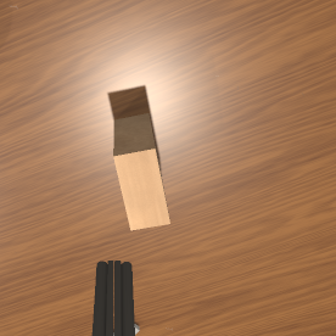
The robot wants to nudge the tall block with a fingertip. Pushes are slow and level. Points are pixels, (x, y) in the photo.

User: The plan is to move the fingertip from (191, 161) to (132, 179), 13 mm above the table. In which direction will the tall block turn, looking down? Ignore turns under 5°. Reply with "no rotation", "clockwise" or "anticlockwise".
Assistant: clockwise
